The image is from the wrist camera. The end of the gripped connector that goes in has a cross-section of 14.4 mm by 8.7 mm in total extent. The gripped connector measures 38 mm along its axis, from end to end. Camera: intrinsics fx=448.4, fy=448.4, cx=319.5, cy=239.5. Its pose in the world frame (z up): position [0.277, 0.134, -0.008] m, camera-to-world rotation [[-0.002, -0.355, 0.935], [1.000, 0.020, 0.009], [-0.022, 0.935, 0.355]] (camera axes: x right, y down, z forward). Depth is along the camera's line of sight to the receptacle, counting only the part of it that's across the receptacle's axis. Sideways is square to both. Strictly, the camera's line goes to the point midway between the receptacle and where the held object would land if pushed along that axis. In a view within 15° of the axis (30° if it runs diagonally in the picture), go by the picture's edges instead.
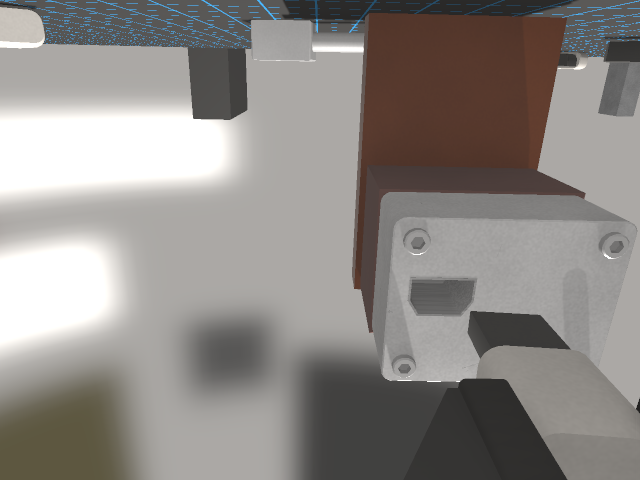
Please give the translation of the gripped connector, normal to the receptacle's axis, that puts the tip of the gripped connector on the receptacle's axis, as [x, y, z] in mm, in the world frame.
[0.0, -9.3, 0.0]
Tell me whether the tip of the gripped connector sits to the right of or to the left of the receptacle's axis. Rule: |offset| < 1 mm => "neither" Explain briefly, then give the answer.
Tip at (501, 330), receptacle at (441, 297)
Gap along the axis ≈ 14.8 mm
Pushed straight in, it lands at (478, 297)
Its miss has a component of 31.8 px to the right
Scale that way ≈ 4.18 px/mm
Offset = 31.8 / 4.18 = 7.6 mm
Final answer: right
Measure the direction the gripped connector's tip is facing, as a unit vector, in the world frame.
[0.99, 0.09, 0.08]
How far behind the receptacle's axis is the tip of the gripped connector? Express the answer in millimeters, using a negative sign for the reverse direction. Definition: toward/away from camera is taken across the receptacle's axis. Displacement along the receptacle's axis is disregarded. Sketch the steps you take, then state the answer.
Tip at (501, 330), receptacle at (441, 297)
Gap along the axis ≈ 14.8 mm
Pushed straight in, it lands at (478, 297)
Its miss has a component of 18.8 px away from the viewer
Scale that way ≈ 3.56 px/mm
Offset = 18.8 / 3.56 = 5.3 mm
Final answer: 5.3
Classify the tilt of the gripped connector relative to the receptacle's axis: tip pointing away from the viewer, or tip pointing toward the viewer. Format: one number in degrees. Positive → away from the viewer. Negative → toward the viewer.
7
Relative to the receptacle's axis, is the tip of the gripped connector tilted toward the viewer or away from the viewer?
away
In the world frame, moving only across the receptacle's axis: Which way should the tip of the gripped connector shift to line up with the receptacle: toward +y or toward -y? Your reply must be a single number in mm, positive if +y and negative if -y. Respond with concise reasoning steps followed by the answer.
Move to the right ≈ -7.6 mm, along [0.00, 0.82, -0.57]
Move away from the viewer ≈ -5.3 mm, along [0.00, 0.57, 0.82]
y: -7.6 × 0.82 + -5.3 × 0.57 = -9.3 mm
Final answer: -9.3
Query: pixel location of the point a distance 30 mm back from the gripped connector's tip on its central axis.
(563, 424)
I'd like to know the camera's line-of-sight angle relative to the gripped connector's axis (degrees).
32°
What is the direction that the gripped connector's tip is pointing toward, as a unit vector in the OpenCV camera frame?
[0.08, -0.27, 0.96]
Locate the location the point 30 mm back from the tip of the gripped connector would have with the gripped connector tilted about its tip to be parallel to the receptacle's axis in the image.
(577, 439)
